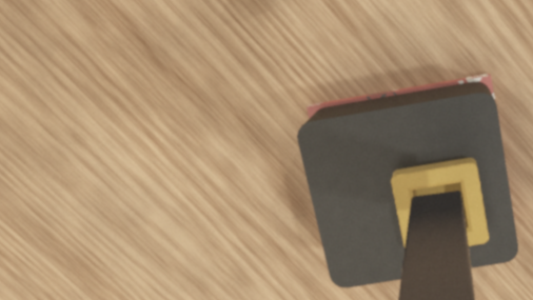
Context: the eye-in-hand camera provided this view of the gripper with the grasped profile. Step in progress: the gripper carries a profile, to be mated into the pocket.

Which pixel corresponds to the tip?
(439, 217)
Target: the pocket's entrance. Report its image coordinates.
(440, 210)
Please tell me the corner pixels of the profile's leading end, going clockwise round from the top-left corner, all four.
(410, 196), (461, 190), (467, 238), (417, 244)
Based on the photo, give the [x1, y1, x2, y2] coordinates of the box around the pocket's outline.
[412, 183, 468, 236]
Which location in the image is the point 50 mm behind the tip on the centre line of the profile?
(439, 269)
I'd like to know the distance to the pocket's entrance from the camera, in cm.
28.5 cm
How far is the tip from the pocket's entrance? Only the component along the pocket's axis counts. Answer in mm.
29 mm
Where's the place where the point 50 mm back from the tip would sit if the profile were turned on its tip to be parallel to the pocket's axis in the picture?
(438, 271)
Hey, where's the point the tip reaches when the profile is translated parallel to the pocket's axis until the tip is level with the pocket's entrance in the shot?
(439, 194)
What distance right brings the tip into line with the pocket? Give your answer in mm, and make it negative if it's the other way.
0
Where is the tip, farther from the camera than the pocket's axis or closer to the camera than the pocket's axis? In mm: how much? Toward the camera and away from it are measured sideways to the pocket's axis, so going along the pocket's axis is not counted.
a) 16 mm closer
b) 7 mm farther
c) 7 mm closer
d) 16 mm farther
c
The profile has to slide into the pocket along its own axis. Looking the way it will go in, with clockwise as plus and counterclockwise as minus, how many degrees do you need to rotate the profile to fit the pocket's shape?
-2°
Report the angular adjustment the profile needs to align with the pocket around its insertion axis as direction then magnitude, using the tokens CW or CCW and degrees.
CCW 2
